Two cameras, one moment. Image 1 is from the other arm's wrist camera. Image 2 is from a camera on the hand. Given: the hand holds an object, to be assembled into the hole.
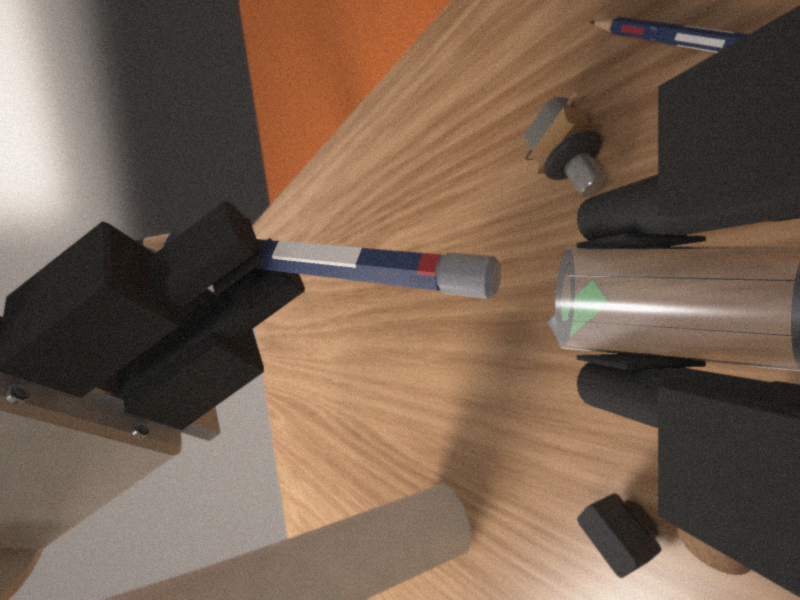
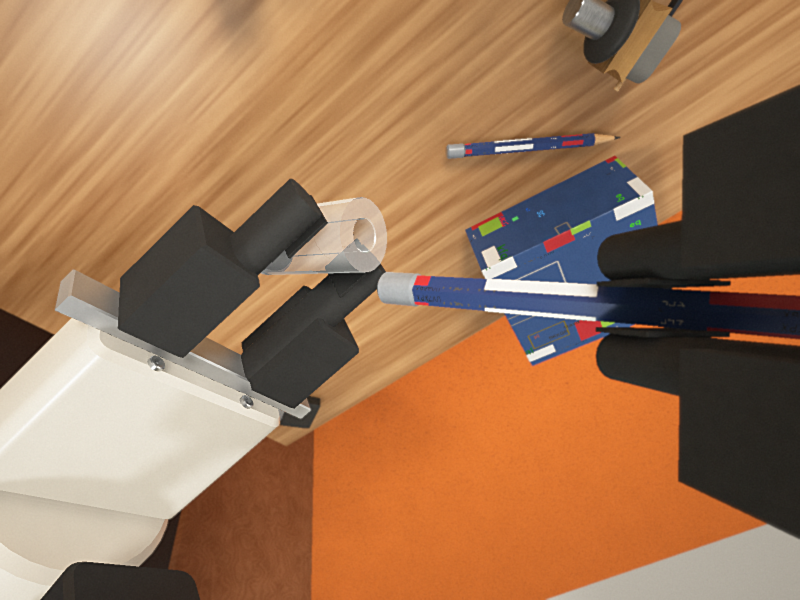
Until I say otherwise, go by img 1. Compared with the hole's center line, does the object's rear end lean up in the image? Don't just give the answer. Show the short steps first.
Leading end at [496, 278]
50 mm back along its center line: [300, 257]
If it were straight, that would be at [304, 272]
The difference has a component of 14.7 px up in the image
At about 3.99 px/mm, that's 14.7 / 3.99 = 3.7 mm
Its rear end leans asin(3.7 / 50) = 4° that way, so its leading end points down in the image
Answer: yes
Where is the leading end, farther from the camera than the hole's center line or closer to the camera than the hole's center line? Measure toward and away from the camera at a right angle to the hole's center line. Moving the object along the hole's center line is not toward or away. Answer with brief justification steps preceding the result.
Img 1: leading end at [496, 278], hole at [566, 297]
Img 2: leading end at [383, 287], hole at [364, 235]
Let g be the gap along the axis, d the offset away from img 1's camera, and s the offset downward in img 1
s ≈ -3.6 mm
In img 1 it looks 13.4 mm out along the axis: 0.98 g - 0.18 d = 13.4
In img 2 it looks 14.8 mm across the axis (down is positive): -0.78 d - 0.63 s = 14.8
Solving: g = 10.7 mm, d = -16.1 mm
Answer: closer
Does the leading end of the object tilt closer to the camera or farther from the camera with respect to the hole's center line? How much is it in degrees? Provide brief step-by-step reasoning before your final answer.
Leading end at [496, 278]
50 mm back along its center line: [300, 257]
If it were straight, that would be at [304, 272]
The difference has a component of 4.3 px closer to the camera
At about 2.68 px/mm, that's 4.3 / 2.68 = 1.6 mm
Its rear end leans asin(1.6 / 50) = 2° that way, so its leading end points farther from the camera
Answer: farther, 2 degrees
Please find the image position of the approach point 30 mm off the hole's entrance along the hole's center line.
[440, 292]
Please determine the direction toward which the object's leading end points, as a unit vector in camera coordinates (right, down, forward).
[0.88, 0.12, -0.47]
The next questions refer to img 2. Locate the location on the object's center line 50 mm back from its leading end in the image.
[572, 301]
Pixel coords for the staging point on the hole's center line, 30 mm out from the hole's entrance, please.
[454, 227]
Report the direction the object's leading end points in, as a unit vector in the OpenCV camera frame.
[-0.84, -0.07, 0.54]
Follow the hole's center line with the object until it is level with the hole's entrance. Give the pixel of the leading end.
[354, 287]
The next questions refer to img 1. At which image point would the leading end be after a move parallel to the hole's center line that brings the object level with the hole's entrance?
[551, 279]
